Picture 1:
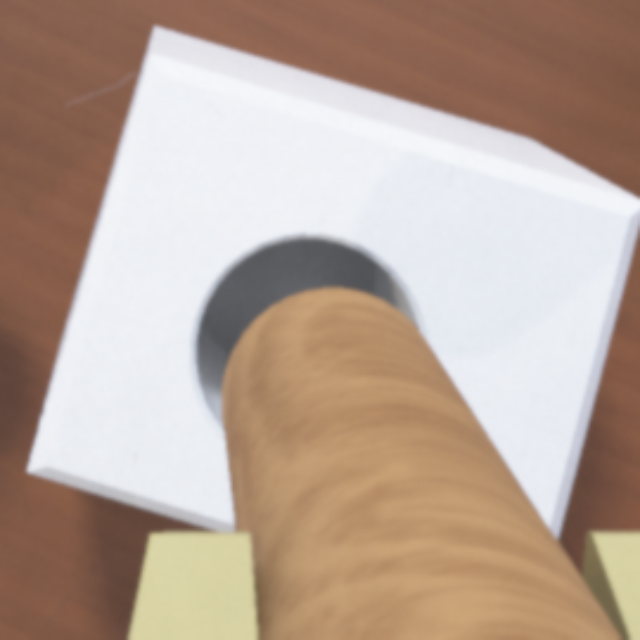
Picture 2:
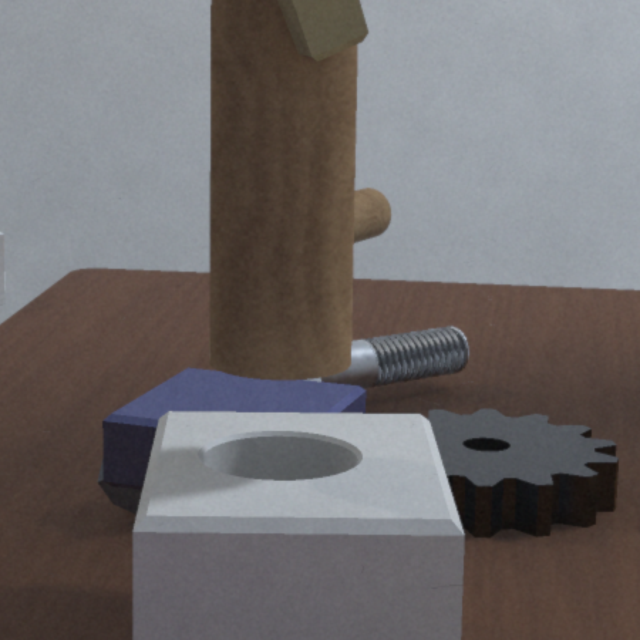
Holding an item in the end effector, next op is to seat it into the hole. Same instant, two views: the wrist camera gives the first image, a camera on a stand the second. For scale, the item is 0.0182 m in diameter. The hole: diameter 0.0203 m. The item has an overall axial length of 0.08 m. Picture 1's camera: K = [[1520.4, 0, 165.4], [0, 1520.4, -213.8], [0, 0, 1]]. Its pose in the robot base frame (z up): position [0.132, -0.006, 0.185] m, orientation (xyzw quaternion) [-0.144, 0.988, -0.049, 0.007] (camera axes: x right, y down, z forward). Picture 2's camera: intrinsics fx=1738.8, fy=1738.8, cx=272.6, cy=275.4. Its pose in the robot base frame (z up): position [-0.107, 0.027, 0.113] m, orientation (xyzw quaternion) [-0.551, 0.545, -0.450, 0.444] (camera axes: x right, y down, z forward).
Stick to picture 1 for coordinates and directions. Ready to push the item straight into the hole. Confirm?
Yes. It's lined up and straight, so slide it straight in.
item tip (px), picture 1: [333, 403]
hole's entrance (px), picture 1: [309, 356]
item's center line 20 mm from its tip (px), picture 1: [366, 494]
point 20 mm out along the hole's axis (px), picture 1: [334, 428]
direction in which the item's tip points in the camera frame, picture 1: [0.00, 0.10, 1.00]
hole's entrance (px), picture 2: [280, 454]
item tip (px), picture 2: [280, 361]
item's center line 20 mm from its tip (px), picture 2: [282, 207]
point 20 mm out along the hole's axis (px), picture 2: [282, 304]
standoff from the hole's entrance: 13 mm
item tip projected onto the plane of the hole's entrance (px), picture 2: [279, 456]
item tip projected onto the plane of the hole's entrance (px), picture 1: [318, 360]

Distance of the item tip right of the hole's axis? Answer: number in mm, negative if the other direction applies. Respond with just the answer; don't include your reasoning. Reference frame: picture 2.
0
